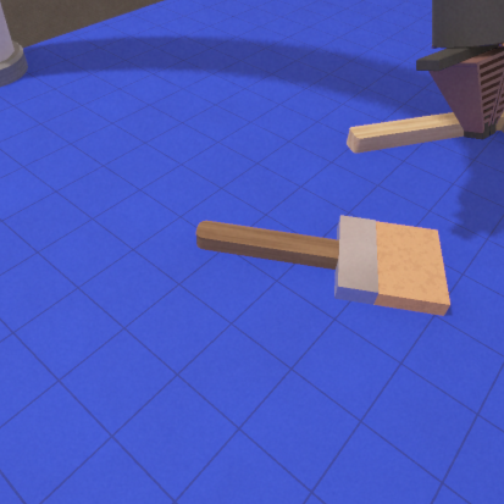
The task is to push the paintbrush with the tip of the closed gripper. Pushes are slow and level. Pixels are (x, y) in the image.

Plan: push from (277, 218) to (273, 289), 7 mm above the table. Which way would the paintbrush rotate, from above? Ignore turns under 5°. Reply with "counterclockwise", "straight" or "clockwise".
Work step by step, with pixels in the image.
In the image, it goes mostly down.
The center of mass is at (348, 256).
The push's line passes left of the center of mass.
Pushing down, left of the center of mass, turns it counterclockwise.
Answer: counterclockwise
